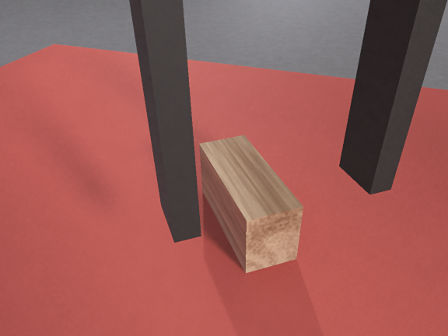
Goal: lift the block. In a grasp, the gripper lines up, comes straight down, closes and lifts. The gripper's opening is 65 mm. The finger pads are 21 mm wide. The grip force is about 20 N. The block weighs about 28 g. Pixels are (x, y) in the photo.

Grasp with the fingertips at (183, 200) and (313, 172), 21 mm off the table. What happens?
It's held firmly, and lifts cleanly.
